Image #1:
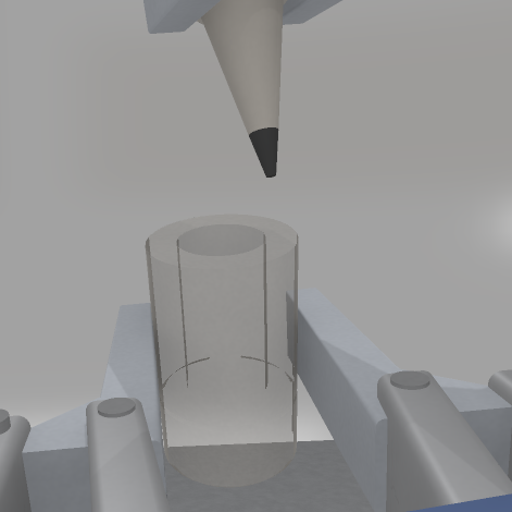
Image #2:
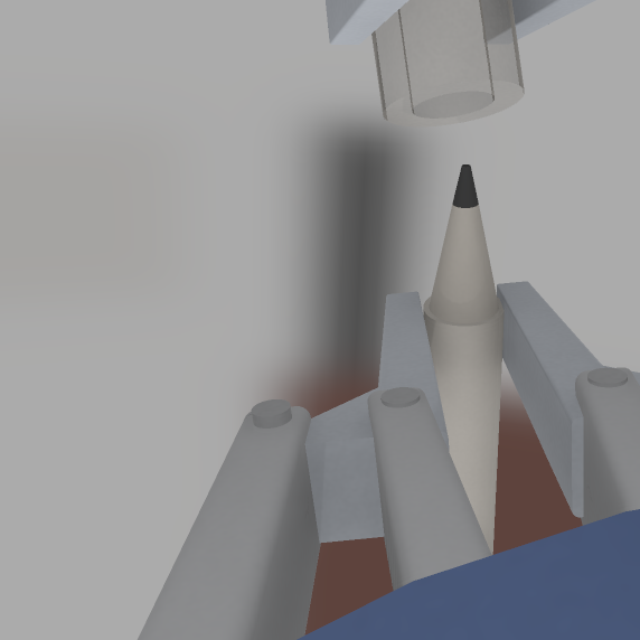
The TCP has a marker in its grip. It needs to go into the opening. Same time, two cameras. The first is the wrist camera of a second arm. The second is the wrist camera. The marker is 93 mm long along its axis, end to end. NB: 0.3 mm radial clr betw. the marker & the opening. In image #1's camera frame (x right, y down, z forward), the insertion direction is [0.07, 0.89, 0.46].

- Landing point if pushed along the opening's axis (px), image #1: x=272, y=268
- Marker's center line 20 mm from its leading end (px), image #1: x=247, y=38
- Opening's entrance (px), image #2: x=453, y=105
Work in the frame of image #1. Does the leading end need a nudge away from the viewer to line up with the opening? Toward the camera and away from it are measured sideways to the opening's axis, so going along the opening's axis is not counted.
Yes
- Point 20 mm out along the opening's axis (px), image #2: x=468, y=216
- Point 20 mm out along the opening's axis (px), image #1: x=215, y=116
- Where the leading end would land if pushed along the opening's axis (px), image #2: x=453, y=77
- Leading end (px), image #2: x=466, y=165
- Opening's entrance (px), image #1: x=221, y=239
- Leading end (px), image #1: x=271, y=176
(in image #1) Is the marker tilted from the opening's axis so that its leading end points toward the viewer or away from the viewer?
Toward
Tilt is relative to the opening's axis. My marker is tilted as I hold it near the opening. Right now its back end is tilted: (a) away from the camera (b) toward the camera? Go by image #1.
a
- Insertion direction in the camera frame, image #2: [-0.14, -0.99, -0.01]
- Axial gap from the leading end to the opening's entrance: 14.0 mm
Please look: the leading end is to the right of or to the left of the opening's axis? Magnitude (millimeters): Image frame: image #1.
Right, 7.9 mm
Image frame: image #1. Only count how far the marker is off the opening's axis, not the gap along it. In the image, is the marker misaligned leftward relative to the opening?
No
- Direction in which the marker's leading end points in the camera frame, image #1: [0.16, 0.99, -0.05]
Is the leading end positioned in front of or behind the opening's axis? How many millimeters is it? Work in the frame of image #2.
In front, 15.4 mm
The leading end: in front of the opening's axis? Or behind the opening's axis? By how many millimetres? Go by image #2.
In front, 15.4 mm
